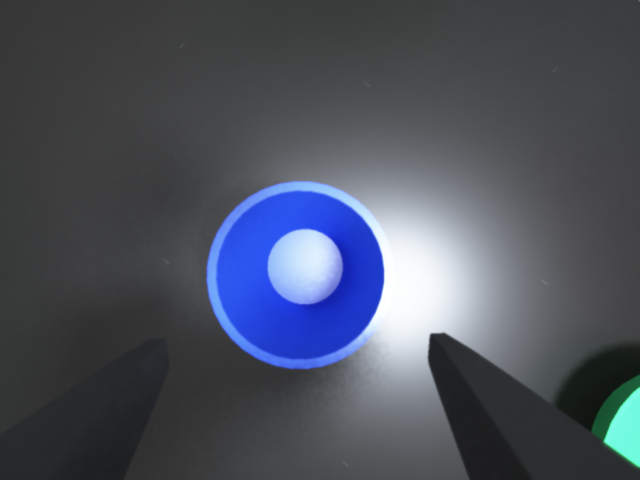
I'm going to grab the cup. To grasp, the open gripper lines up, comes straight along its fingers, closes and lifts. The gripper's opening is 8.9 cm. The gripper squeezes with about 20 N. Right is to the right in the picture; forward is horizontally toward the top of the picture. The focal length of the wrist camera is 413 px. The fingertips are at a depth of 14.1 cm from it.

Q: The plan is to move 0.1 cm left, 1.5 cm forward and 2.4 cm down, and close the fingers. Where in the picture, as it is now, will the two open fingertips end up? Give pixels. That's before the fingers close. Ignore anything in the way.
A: (187, 300) and (409, 296)

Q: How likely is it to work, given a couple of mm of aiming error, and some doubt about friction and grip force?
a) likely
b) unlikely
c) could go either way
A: a

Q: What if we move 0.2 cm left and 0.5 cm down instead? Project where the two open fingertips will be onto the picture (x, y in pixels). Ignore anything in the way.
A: (167, 348) and (419, 343)

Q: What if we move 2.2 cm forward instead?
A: (168, 287) and (428, 282)

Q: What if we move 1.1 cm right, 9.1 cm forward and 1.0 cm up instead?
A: (194, 74) and (470, 71)

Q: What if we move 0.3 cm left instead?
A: (159, 352) and (420, 346)

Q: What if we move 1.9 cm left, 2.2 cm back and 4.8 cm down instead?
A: (162, 376) and (358, 371)

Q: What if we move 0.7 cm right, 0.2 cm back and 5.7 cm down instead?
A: (224, 326) and (410, 322)

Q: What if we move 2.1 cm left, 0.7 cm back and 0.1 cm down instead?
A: (107, 371) and (367, 365)
